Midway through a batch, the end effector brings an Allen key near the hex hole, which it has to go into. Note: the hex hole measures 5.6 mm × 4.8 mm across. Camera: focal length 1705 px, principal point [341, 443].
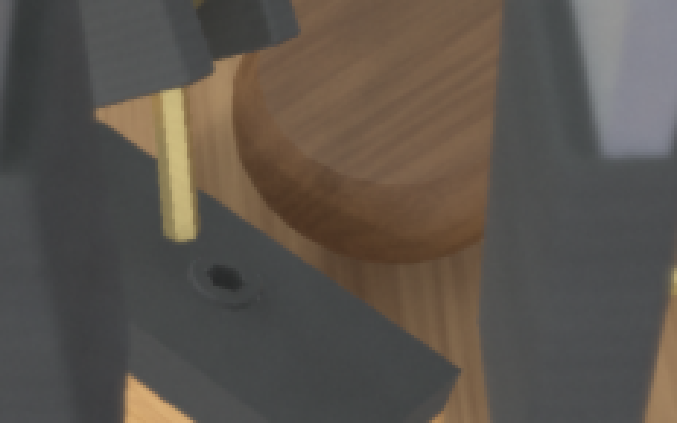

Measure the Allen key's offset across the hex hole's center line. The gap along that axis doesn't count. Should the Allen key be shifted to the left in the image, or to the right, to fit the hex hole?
It should be shifted to the right.

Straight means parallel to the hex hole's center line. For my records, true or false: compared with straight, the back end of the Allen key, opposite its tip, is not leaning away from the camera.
False

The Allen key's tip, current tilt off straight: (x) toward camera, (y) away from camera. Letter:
x

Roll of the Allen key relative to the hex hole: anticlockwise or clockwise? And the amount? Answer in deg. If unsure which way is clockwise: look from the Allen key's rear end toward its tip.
Can't tell exactly from this view: probably between 2° clockwise and 30° anticlockwise. A closer look or another angle would help.

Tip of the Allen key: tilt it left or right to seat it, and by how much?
Left by 20°

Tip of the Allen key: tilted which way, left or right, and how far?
20° to the right
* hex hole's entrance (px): [226, 276]
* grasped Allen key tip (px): [182, 234]
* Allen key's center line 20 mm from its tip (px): [169, 96]
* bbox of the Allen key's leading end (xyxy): [165, 226, 199, 243]
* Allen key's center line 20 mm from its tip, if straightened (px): [219, 113]
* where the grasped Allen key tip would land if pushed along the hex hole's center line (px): [176, 254]
